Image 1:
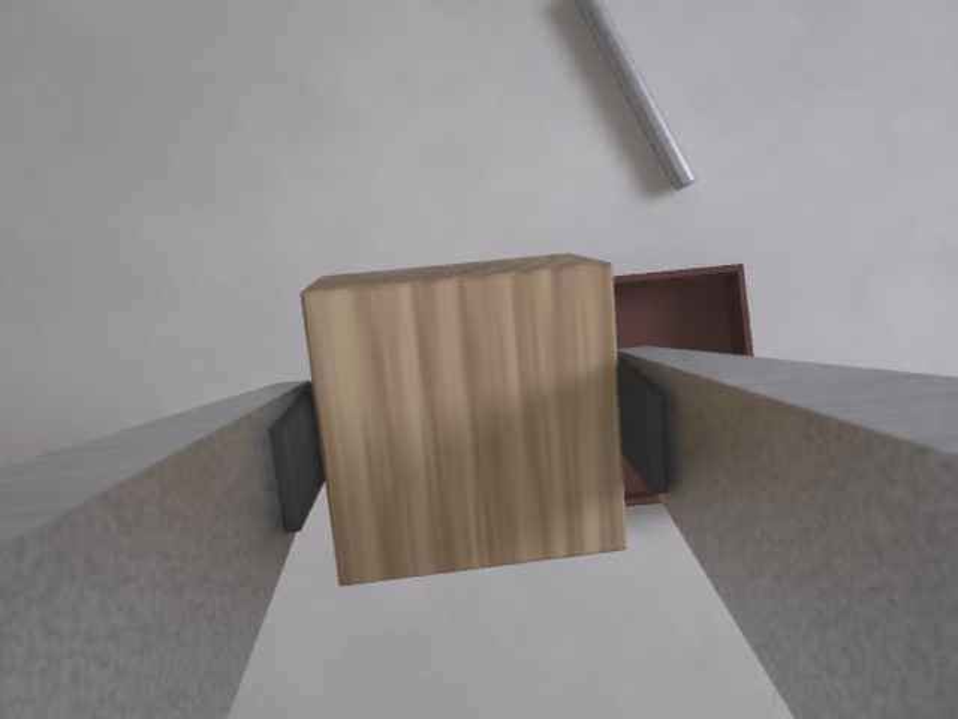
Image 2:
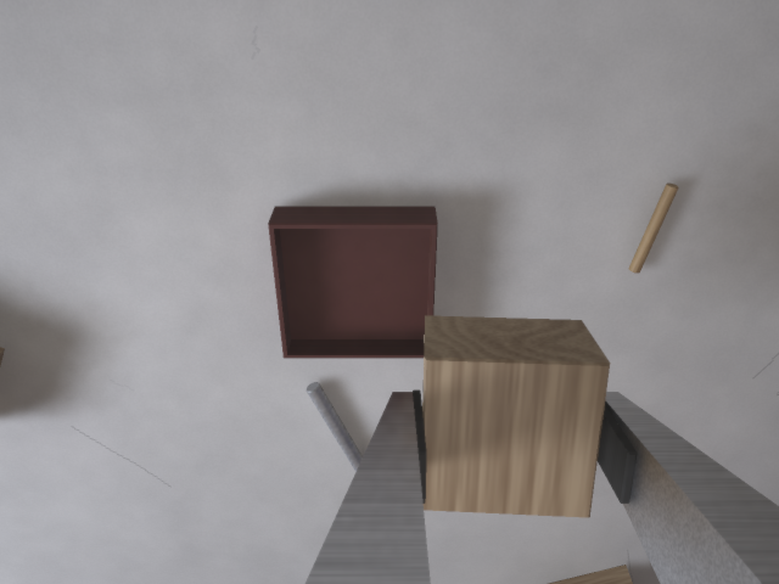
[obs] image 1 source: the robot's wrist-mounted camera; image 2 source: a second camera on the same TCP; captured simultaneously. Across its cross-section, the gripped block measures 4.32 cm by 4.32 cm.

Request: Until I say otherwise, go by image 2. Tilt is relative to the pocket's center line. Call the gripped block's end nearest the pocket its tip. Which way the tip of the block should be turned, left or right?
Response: It should be turned to the left.

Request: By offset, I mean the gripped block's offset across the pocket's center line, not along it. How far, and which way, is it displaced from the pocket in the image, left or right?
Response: 42.6 mm right

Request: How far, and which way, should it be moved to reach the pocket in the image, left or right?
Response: 42.6 mm left

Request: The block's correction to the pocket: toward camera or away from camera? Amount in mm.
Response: Toward camera, 8.8 mm.

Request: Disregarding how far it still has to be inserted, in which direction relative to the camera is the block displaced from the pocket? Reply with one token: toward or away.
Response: away

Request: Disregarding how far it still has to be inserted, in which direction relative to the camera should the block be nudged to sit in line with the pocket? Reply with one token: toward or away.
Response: toward

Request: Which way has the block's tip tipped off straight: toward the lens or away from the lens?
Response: Away from the lens, by 14°.
